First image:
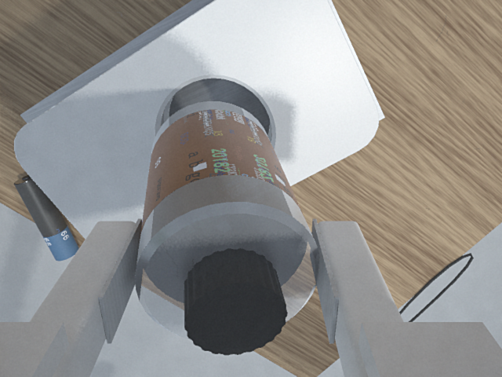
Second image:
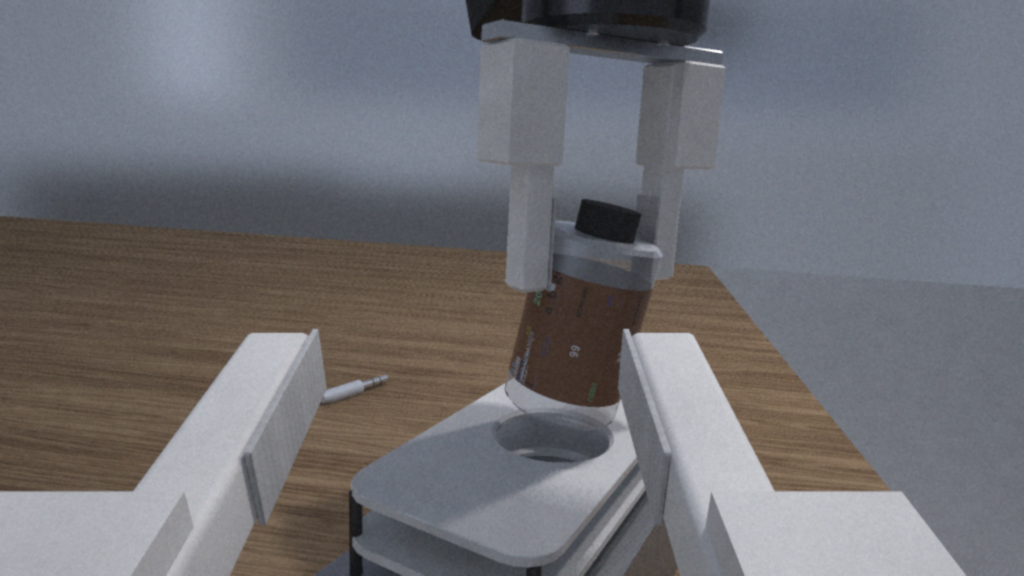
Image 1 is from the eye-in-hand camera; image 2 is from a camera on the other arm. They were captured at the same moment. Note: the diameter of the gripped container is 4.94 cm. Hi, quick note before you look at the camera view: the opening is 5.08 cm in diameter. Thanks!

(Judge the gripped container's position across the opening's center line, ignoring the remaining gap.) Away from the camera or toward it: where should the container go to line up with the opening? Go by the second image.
Away from it
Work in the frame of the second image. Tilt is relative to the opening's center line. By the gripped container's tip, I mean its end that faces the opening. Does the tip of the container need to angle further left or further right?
Further right
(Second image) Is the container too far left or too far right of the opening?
right
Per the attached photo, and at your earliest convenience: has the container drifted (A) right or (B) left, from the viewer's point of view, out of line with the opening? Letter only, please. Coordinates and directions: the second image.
A
